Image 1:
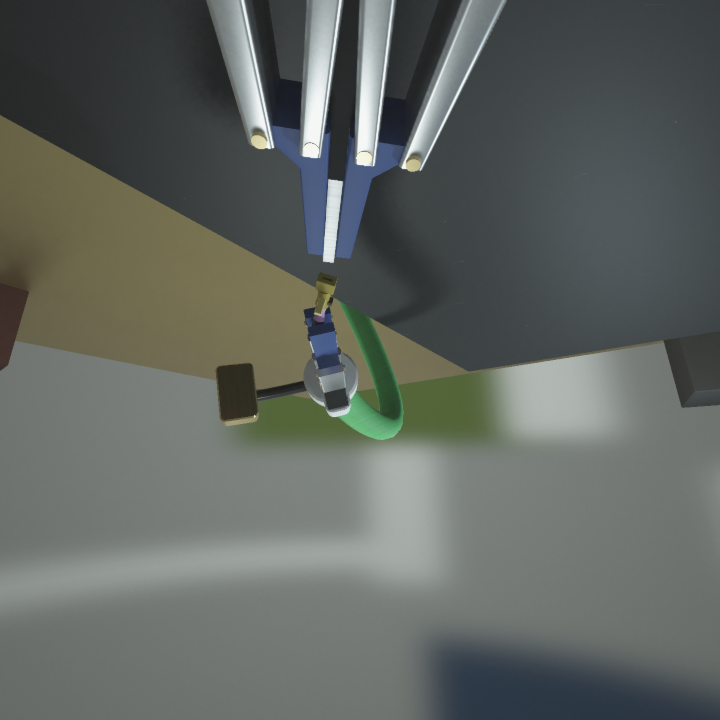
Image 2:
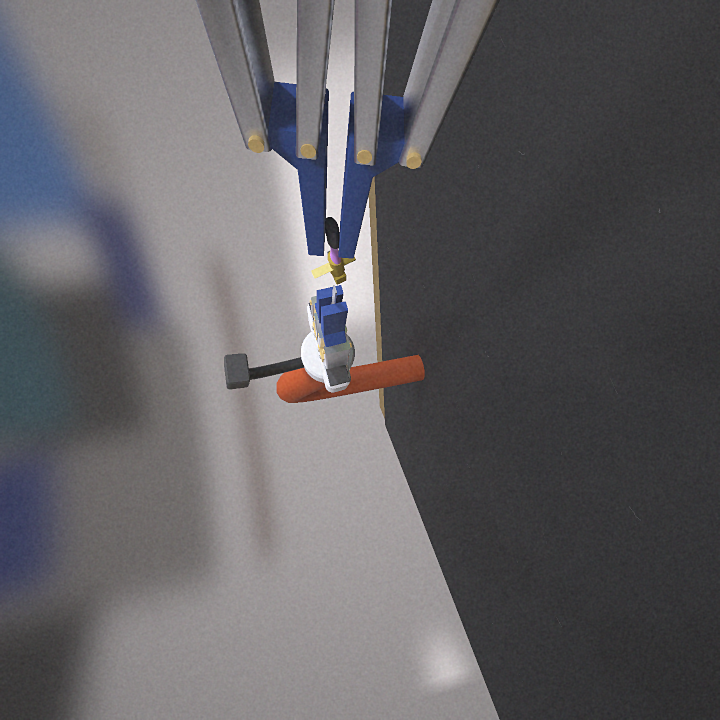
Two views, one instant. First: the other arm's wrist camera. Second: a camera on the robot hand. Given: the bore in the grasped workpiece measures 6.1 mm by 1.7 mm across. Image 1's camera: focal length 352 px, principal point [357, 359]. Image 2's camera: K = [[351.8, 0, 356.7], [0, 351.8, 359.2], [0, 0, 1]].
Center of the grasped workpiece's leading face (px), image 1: [327, 279]
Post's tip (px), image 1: [328, 261]
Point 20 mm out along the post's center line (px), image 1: [326, 280]
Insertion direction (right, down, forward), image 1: [0.13, -0.28, -0.95]
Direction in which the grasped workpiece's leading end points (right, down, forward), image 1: [0.20, -0.38, -0.90]
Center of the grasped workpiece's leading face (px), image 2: [337, 274]
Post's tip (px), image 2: [334, 288]
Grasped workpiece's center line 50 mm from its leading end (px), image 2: [333, 238]
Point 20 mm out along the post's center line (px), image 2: [336, 276]
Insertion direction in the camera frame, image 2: [-0.10, 0.19, 0.98]
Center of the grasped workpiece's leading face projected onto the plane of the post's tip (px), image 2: [336, 288]
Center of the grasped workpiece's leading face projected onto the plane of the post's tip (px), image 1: [329, 259]

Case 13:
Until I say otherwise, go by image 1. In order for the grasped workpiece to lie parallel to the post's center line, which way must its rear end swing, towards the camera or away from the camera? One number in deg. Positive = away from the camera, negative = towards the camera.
6

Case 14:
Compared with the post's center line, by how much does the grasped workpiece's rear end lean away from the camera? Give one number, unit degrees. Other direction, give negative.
-6

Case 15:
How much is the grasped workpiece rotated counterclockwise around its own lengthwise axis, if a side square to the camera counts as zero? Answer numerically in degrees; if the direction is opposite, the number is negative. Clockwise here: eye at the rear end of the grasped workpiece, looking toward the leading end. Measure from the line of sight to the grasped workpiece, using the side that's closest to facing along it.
5

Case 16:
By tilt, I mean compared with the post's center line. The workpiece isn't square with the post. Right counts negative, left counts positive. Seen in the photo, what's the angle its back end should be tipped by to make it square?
-4°

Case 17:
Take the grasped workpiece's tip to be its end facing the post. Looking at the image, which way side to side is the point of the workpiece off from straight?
Right

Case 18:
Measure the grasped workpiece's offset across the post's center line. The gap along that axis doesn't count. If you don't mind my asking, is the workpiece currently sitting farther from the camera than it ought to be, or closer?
farther

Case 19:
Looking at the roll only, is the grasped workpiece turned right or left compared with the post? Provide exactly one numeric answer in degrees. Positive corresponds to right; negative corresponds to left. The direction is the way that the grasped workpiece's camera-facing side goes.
-11

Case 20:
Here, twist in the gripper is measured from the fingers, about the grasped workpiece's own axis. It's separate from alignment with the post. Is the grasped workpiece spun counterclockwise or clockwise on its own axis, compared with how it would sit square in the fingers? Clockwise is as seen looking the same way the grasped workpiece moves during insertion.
Counterclockwise
